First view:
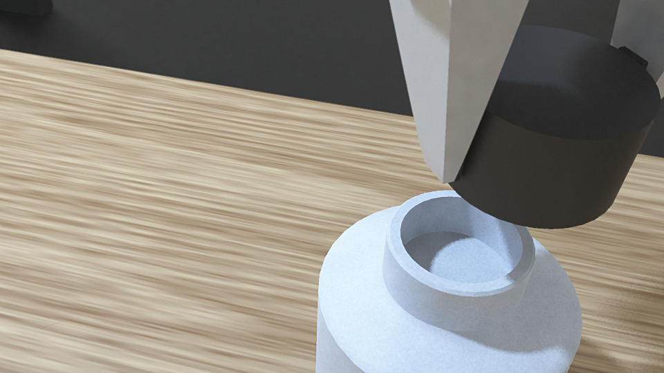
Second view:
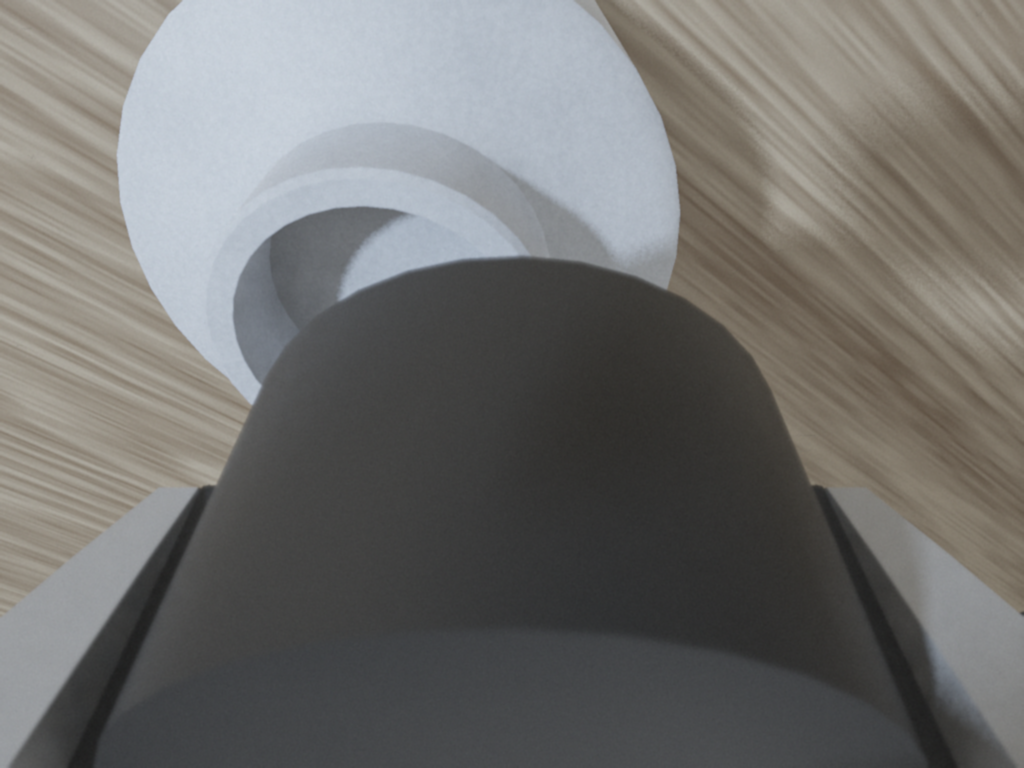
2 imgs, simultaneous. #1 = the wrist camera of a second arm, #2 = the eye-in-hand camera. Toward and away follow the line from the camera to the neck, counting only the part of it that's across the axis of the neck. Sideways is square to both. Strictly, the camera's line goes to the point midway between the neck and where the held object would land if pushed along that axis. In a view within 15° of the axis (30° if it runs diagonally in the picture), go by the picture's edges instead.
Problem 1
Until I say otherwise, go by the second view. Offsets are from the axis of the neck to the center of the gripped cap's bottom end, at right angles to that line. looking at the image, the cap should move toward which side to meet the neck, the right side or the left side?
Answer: the left side
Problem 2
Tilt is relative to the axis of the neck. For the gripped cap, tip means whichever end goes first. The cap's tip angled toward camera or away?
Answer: toward
